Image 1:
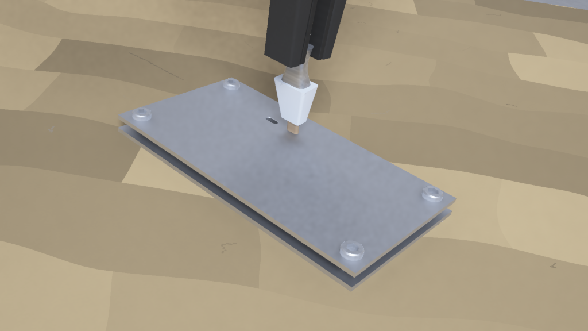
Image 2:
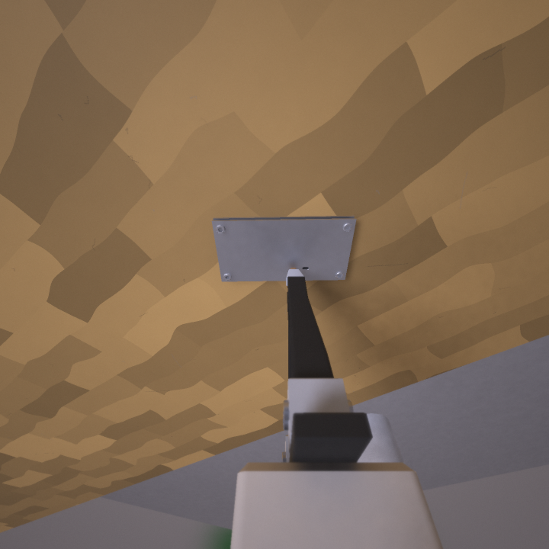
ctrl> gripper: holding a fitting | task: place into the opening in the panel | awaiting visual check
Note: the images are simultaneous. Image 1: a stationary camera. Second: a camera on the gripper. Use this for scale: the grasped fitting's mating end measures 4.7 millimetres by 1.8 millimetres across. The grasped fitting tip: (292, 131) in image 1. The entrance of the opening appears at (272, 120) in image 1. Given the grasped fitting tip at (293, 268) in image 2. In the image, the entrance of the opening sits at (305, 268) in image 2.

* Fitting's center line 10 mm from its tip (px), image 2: (294, 275)
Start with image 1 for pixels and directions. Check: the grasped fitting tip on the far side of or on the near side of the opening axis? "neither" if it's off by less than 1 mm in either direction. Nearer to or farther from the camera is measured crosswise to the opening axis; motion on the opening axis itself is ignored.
Near side
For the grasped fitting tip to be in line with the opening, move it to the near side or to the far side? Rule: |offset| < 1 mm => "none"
Far side
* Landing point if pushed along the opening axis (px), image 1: (292, 131)
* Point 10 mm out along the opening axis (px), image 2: (307, 275)
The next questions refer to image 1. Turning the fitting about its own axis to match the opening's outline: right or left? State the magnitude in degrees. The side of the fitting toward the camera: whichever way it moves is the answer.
Hard to tell from this view: somewhere between 9° left and 25° right. I'd look again from closer, or from another side.
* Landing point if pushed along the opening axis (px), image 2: (293, 268)
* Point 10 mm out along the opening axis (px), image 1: (275, 94)
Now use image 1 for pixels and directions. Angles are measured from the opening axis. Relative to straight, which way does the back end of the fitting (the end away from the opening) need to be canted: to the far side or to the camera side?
Far side
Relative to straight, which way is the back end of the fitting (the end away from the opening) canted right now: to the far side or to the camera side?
Camera side
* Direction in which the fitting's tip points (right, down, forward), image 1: [-0.05, 0.81, 0.59]
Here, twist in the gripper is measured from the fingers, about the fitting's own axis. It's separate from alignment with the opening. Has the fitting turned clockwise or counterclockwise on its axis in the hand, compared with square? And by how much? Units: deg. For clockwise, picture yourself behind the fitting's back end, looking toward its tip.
Hard to tell from this view: somewhere between 14° clockwise and 20° counterclockwise. A closer look or another angle would help.
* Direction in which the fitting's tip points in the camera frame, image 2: [-0.03, -0.50, 0.87]
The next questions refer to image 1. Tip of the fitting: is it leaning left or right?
Right.
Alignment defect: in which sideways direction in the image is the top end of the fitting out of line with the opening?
Left
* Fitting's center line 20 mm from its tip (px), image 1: (296, 78)
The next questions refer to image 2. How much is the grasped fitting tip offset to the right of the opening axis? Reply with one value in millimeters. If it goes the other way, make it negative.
-9.6
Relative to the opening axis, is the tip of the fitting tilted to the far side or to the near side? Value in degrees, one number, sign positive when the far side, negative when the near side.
5
